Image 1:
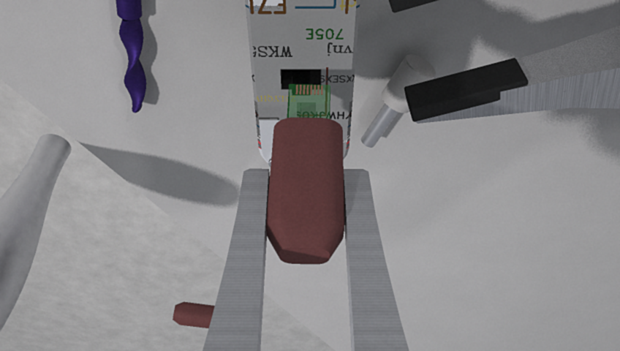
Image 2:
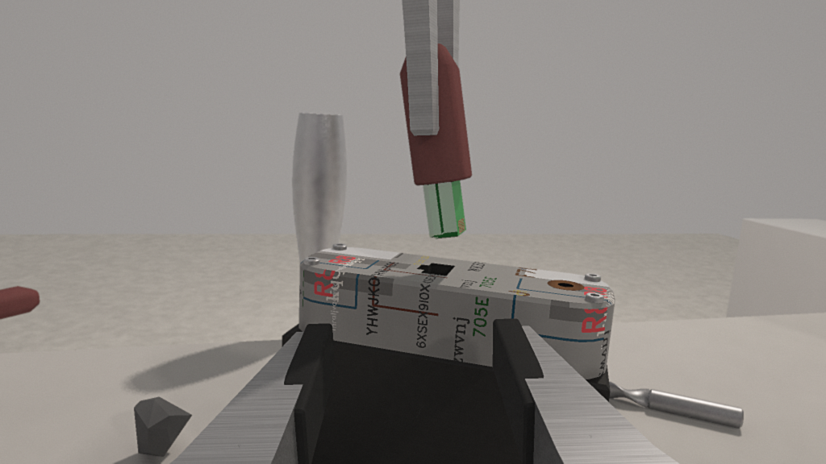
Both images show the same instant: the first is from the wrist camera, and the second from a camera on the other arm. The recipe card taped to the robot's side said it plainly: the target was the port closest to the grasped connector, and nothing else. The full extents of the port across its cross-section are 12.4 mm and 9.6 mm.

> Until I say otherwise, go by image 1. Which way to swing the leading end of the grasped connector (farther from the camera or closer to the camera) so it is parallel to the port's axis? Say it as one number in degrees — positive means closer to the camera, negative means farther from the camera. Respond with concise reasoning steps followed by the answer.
If it were straight, the grasped connector would be seen about 36° from end-on
It's seen about 48° from end-on
Its back end leans 48 - 36 = 12° farther from the camera, so its leading end points closer to the camera
=> -12
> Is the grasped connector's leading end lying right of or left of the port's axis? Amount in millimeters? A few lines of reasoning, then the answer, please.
Leading end at (309, 91), port at (301, 79)
Gap along the axis ≈ 11.1 mm
Pushed straight in, it lands at (309, 70)
Its miss has a component of 8.5 px right
Scale that way ≈ 3.29 px/mm
Offset = 8.5 / 3.29 = 2.6 mm
=> 2.6 mm right
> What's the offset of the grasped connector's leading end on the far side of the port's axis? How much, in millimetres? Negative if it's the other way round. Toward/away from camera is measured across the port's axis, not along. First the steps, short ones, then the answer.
Image 1: leading end at (309, 91), port at (301, 79)
Image 2: leading end at (450, 234), port at (438, 269)
Let g be the gap along the axis, d the offset away from image 1's camera, and s the offset to the right in image 1
s ≈ 2.6 mm
In image 1 it looks 3.5 mm out along the axis: 0.57 g + 0.82 d - 0.01 s = 3.5
In image 2 it looks 9.9 mm out along the axis: 0.97 g + 0.06 d - 0.25 s = 9.9
Solving: g = 11.1 mm, d = -3.4 mm
=> -3.4
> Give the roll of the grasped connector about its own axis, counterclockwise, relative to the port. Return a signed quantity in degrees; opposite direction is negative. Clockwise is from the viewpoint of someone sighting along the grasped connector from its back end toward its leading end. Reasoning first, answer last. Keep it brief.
Across its leading end, its midline runs from (289, 91) to (329, 92)
Matched to the port, that would run from (289, 91) to (329, 92)
So it's rolled about 0°
=> 0
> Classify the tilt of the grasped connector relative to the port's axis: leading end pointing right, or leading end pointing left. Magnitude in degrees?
1° right
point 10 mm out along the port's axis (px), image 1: (300, 99)
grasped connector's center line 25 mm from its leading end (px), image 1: (307, 164)
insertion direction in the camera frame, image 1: [0.00, -0.71, 0.71]
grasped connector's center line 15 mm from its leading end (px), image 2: (444, 181)
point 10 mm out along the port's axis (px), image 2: (440, 235)
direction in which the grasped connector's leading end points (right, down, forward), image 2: [0.13, 0.98, 0.11]
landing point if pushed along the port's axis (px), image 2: (448, 272)
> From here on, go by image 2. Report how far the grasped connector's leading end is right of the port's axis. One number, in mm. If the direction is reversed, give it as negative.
2.8
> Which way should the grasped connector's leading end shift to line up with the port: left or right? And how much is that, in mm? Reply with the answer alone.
2.8 mm left
